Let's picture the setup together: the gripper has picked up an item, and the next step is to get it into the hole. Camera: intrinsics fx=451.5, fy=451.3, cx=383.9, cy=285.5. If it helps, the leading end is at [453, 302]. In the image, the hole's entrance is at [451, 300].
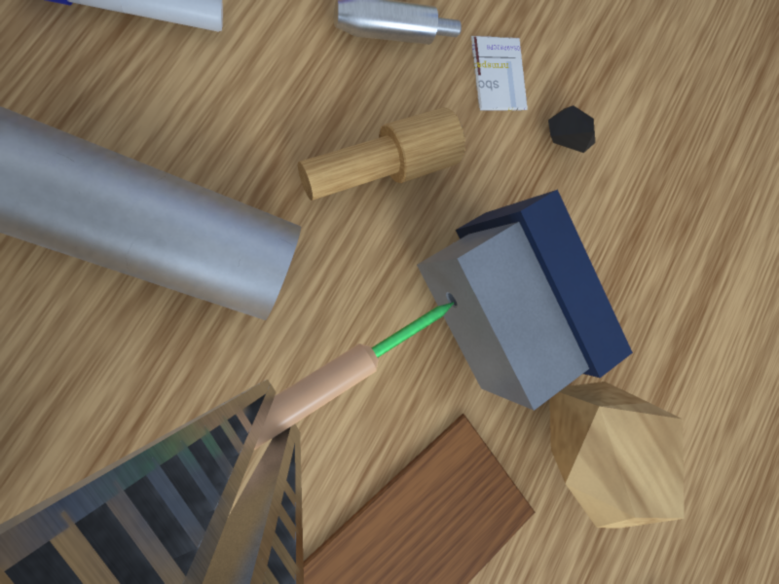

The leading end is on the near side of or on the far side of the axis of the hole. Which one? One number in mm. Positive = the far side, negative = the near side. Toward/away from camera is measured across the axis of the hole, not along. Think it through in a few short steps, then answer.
Leading end at [453, 302], hole at [451, 300]
Gap along the axis ≈ 3.2 mm
Pushed straight in, it lands at [461, 297]
Its miss has a component of 10.2 px to the near side
Scale that way ≈ 1.24 px/mm
Offset = 10.2 / 1.24 = 8.2 mm
Answer: -8.2

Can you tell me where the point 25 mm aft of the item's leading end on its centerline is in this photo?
[384, 346]

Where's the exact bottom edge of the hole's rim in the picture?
[455, 306]

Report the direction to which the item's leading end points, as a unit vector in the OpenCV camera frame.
[0.83, -0.49, 0.26]

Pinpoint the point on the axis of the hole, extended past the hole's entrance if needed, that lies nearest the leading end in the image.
[443, 305]

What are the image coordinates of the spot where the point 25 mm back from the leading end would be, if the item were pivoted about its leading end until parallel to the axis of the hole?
[384, 346]
